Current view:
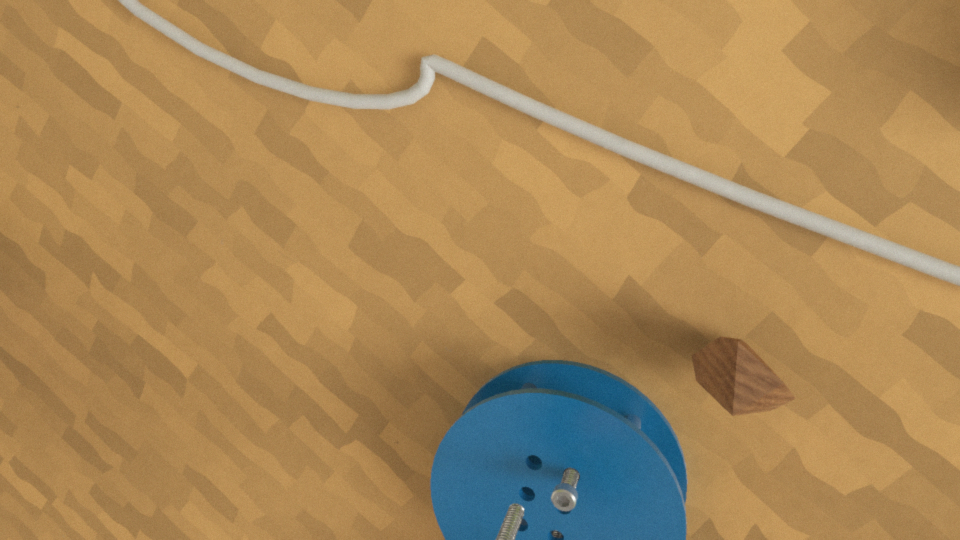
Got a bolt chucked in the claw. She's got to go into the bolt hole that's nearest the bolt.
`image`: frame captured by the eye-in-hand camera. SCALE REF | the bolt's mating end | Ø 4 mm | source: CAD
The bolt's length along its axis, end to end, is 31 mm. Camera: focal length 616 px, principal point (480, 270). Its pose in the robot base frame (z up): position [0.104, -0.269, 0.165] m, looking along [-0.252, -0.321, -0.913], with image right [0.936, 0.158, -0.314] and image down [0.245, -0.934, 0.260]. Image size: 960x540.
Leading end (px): (516, 509)
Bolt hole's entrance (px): (533, 462)
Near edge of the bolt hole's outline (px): (536, 456)
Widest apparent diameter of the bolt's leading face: 16 px
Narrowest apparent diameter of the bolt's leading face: 13 px
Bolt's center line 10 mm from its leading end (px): (506, 536)
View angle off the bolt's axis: 39°
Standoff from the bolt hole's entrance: 17.2 mm
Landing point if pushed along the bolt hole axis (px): (533, 470)

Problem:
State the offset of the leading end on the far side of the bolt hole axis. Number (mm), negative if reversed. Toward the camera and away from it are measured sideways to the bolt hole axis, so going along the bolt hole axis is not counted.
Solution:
+2.4

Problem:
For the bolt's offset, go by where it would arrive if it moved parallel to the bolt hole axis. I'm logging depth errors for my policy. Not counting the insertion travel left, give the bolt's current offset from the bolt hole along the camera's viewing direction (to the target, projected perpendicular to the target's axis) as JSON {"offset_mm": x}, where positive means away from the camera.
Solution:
{"offset_mm": 2.4}

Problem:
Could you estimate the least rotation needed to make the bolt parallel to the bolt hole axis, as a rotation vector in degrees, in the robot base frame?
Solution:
[0, -1, 0]

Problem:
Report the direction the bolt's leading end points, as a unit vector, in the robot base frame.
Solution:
[-0.02, -0.01, -1.00]

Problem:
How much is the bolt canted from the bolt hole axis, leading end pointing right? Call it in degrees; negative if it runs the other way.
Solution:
-1
